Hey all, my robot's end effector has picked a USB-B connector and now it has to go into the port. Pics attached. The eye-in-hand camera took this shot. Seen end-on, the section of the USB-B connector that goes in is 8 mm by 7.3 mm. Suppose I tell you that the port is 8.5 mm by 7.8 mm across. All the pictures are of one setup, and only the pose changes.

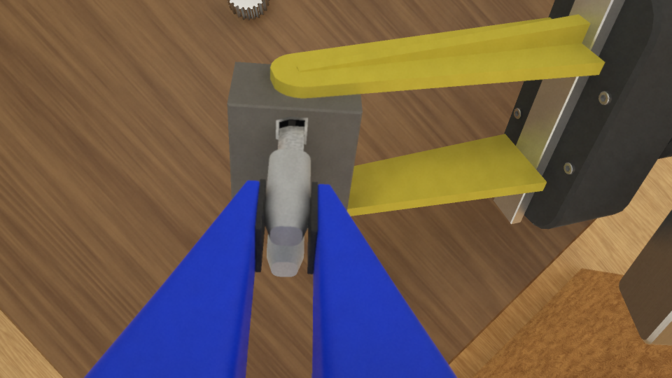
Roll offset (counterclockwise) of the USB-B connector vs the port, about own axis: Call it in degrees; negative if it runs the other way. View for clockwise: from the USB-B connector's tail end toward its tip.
0

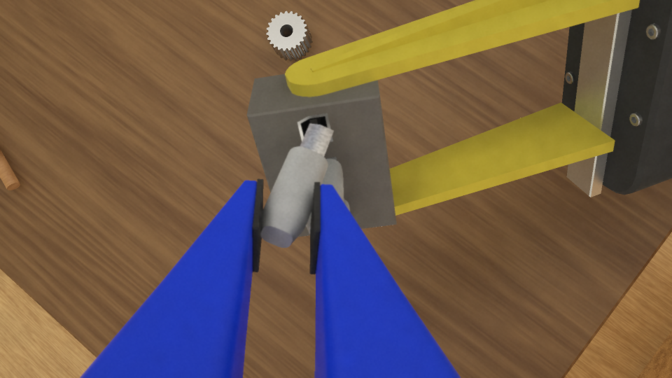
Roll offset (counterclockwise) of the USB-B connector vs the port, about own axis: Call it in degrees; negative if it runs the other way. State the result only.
-30

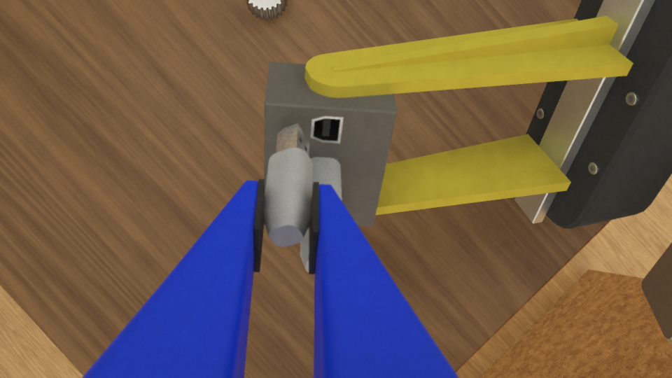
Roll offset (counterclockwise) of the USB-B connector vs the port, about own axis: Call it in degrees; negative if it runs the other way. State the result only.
+29

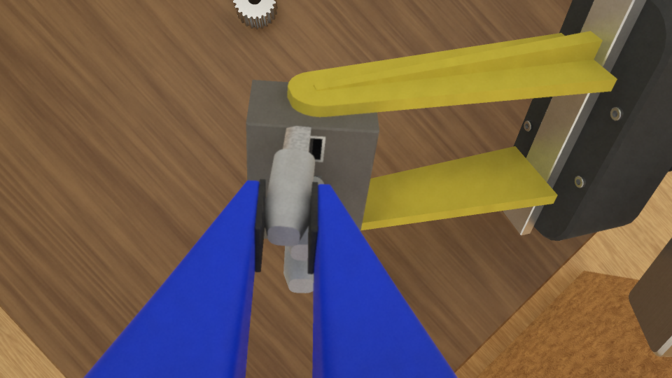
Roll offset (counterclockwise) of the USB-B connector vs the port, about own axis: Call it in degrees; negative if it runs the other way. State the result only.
0

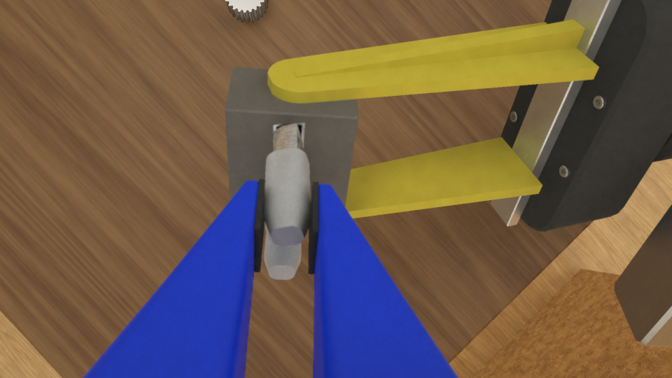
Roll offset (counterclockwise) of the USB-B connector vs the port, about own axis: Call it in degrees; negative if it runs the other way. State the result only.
+17

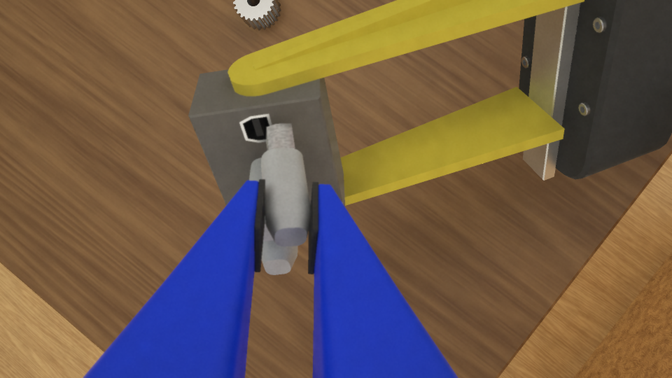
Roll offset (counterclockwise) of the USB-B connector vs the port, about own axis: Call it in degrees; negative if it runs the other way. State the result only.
-14

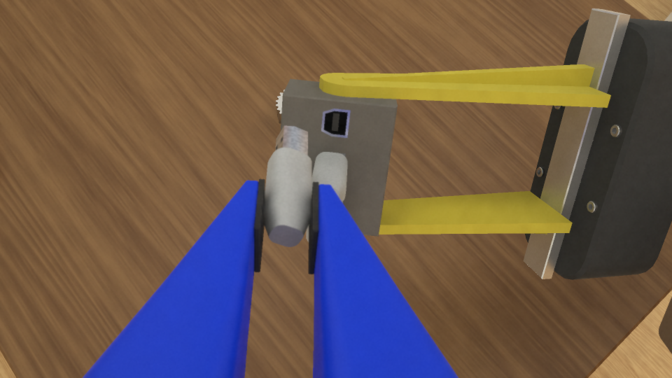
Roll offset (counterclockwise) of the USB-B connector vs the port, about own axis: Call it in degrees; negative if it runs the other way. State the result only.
-24

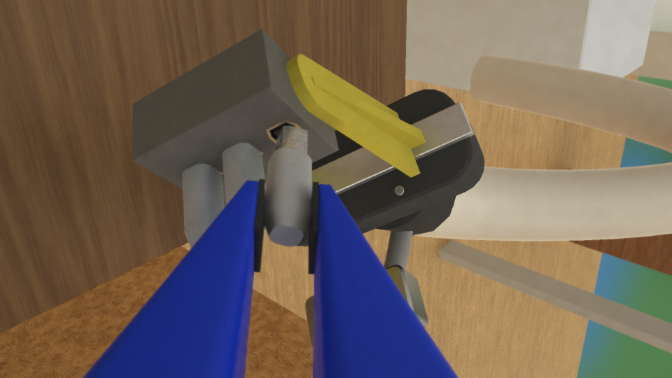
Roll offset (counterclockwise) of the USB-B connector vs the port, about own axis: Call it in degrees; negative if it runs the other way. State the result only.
+35
